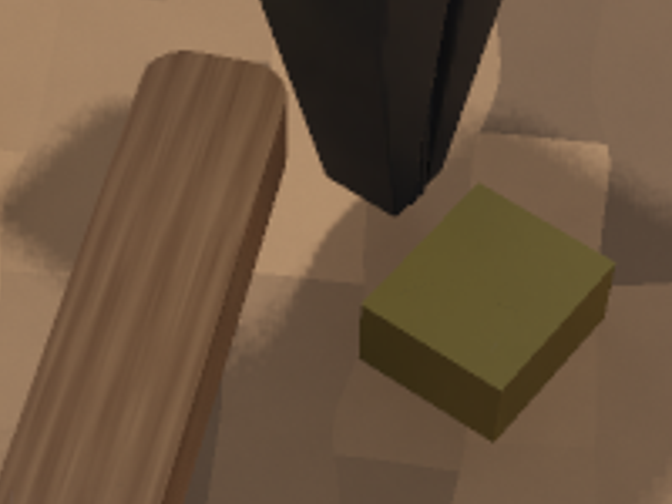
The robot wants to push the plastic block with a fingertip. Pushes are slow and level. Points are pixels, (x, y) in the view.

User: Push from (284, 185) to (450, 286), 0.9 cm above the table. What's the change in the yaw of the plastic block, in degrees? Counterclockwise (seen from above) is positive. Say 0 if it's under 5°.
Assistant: 0
